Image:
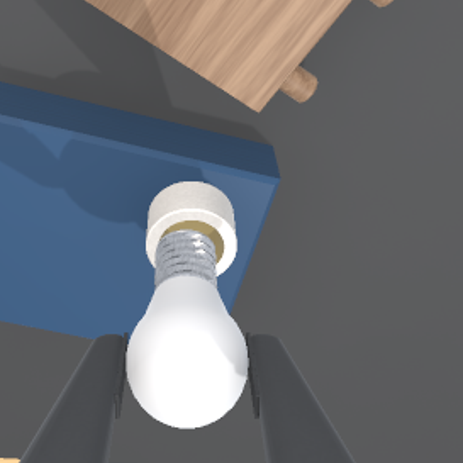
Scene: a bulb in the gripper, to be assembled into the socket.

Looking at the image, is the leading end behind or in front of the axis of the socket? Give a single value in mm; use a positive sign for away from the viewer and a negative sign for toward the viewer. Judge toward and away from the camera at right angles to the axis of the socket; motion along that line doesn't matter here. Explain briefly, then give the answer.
Leading end at (185, 249), socket at (191, 247)
Gap along the axis ≈ 2.4 mm
Pushed straight in, it lands at (185, 243)
Its miss has a component of 4.7 px toward the viewer
Scale that way ≈ 3.49 px/mm
Offset = 4.7 / 3.49 = 1.3 mm
So: -1.3
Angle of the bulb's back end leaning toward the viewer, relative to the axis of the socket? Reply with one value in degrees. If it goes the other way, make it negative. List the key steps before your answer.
Leading end at (185, 249)
30 mm back along its center line: (187, 364)
If it were straight, that would be at (185, 346)
The difference has a component of 19.1 px away from the viewer
At about 3.89 px/mm, that's 19.1 / 3.89 = 4.9 mm
Its back end leans asin(4.9 / 30) = 9° that way, so its leading end points toward the viewer
So: -9
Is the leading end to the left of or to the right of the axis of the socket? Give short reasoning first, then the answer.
Leading end at (185, 249), socket at (191, 247)
Gap along the axis ≈ 2.4 mm
Pushed straight in, it lands at (185, 243)
Its miss has a component of 5.9 px to the left
Scale that way ≈ 4.27 px/mm
Offset = 5.9 / 4.27 = 1.4 mm
So: Left
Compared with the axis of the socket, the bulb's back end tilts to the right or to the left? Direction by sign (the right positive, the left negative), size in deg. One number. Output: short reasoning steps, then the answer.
Leading end at (185, 249)
30 mm back along its center line: (187, 364)
If it were straight, that would be at (185, 346)
The difference has a component of 2.1 px to the right
At about 5.2 px/mm, that's 2.1 / 5.2 = 0.4 mm
Its back end leans asin(0.4 / 30) = 1° that way, so its leading end points to the left
So: 1
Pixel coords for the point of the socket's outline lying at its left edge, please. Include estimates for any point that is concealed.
(158, 247)
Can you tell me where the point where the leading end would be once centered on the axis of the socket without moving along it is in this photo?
(191, 254)
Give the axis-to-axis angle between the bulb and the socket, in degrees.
9°
